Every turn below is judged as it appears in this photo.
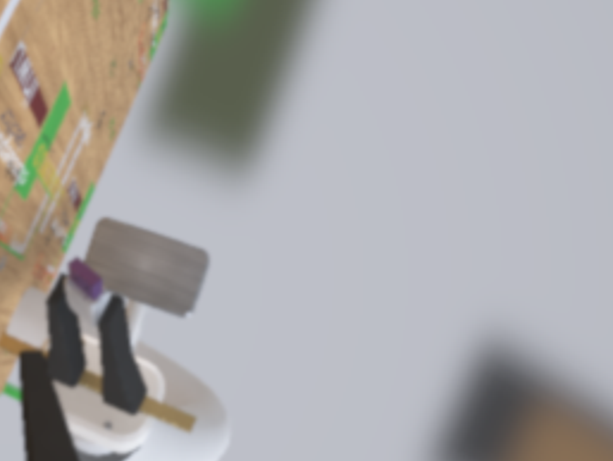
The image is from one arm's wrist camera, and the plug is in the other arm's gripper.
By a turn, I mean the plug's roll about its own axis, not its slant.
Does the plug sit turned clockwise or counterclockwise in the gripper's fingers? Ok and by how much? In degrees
Clockwise, 19.5 degrees
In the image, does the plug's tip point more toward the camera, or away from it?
Toward
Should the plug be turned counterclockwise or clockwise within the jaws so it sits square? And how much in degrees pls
Counterclockwise, 19.5 degrees
